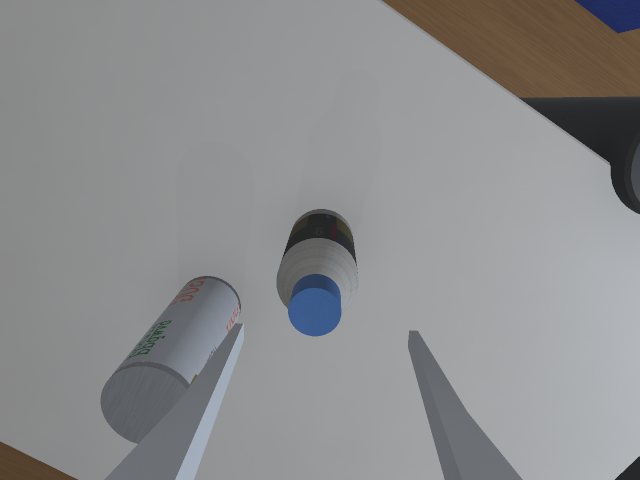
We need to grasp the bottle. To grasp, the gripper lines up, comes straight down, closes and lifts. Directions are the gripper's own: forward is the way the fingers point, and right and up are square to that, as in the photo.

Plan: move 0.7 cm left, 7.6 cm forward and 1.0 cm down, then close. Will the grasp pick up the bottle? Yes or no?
No

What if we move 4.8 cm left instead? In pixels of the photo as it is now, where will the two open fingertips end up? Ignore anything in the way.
[115, 325] and [277, 332]

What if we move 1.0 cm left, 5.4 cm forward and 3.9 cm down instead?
[246, 347] and [365, 352]
